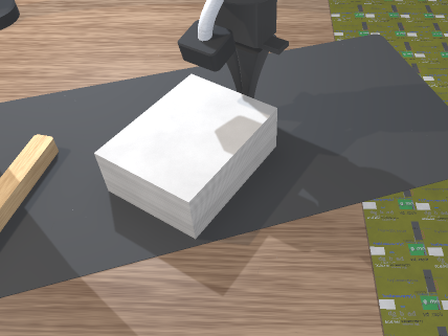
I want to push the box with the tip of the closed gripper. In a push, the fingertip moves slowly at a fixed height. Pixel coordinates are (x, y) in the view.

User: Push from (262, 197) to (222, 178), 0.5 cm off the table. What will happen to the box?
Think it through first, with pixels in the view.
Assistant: In the view, it goes mostly left.
The center of mass is at (193, 149). Projected to the push's height, it's at (195, 164).
The push's line passes through the center of mass.
Pushing left, through the center of mass, slides it with almost no turn.
Answer: It slides along with almost no turn.
